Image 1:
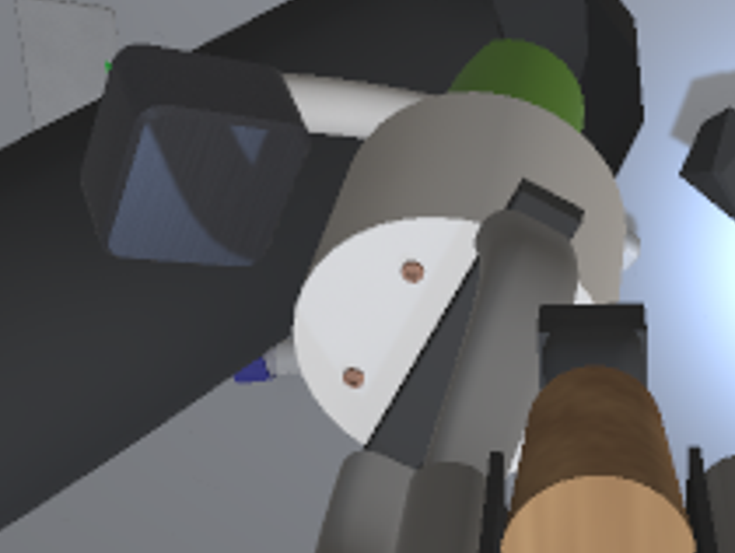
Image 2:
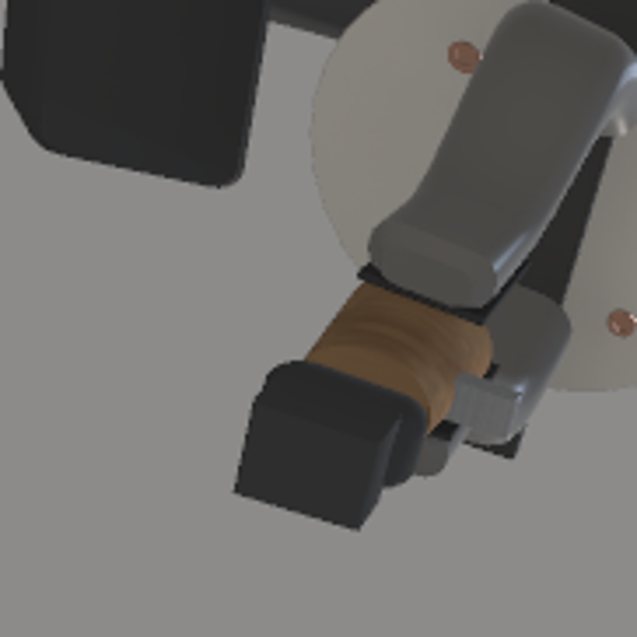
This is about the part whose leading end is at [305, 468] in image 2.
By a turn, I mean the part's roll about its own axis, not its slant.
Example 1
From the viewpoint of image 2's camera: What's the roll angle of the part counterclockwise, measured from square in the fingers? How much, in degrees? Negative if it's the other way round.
0
